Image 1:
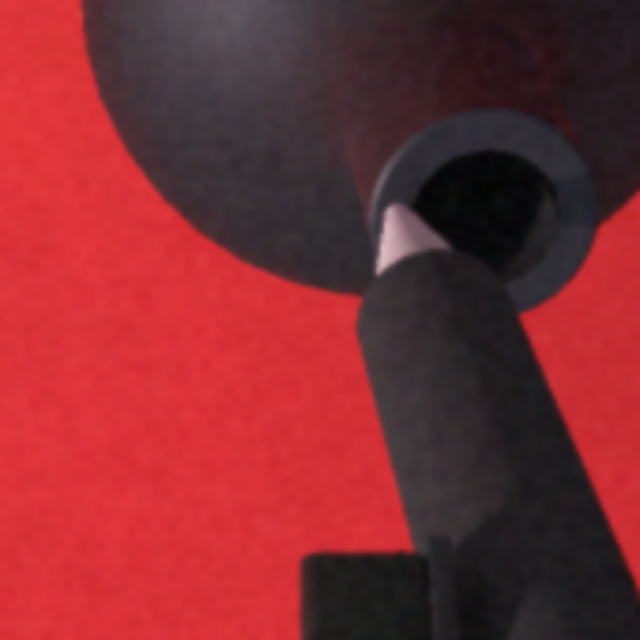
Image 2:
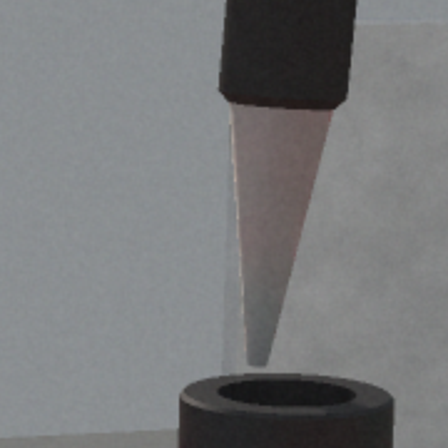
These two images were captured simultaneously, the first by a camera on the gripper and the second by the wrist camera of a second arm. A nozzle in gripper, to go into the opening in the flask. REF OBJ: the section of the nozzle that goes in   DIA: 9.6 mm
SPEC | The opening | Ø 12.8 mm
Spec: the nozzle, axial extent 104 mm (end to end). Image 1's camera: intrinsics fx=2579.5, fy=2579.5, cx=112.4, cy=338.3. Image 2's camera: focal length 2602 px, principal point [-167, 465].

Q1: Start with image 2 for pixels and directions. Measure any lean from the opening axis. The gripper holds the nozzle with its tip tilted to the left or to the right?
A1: The tip is tilted to the left.
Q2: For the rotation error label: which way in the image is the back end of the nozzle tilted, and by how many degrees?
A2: Right, 3.3°
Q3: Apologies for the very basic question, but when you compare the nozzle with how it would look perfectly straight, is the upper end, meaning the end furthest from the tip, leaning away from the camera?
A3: Yes
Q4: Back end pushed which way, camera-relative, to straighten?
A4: Toward the camera.
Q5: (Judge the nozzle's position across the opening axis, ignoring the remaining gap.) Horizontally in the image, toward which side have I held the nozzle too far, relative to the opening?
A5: The left.
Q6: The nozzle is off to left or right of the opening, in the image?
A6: Left
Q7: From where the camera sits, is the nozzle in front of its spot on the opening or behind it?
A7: behind
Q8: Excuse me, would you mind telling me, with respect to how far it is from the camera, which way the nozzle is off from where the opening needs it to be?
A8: Too far from the camera
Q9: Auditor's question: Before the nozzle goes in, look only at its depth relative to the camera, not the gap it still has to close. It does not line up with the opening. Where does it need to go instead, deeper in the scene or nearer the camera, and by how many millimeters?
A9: Nearer the camera, 7.1 mm
